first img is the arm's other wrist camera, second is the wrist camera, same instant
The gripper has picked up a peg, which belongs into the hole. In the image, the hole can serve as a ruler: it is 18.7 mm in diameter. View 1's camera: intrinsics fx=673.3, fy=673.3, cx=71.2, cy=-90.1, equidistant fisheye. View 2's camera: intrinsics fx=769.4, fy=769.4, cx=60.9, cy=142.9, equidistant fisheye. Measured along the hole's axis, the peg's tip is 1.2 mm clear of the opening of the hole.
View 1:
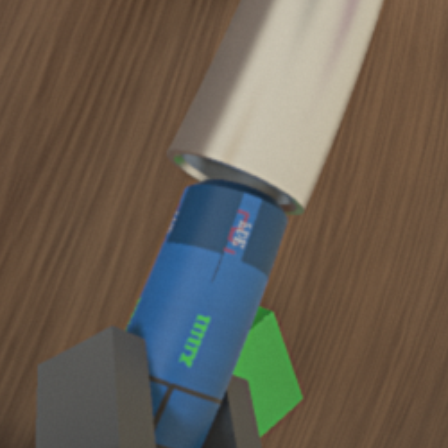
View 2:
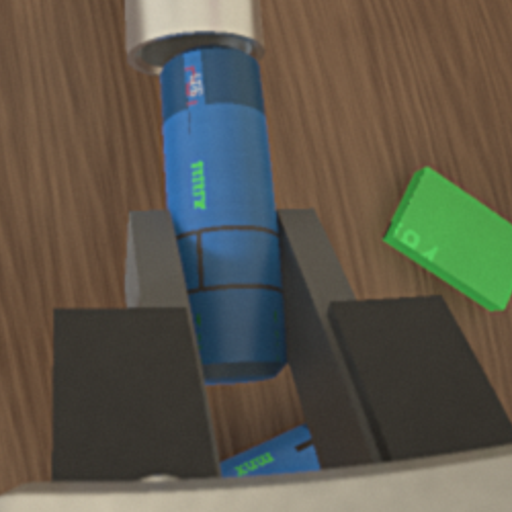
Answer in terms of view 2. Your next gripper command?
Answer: Tilt the peg's rear end 9 degrees further from the camera, pivoting on its leading end. Shift the peg 2.1 mm to the left. Then push it straight in.
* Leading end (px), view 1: (239, 196)
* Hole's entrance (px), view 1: (234, 184)
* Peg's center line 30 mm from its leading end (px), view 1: (166, 380)
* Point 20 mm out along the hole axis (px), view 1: (173, 302)
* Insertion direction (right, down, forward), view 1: [0.48, -0.76, 0.43]
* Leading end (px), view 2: (209, 64)
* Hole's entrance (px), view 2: (195, 57)
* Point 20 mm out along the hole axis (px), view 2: (202, 176)
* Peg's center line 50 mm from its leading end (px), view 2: (230, 372)
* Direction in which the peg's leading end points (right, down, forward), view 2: [0.00, -0.92, 0.39]
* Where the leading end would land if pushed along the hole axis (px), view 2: (208, 57)
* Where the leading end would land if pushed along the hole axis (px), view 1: (242, 190)
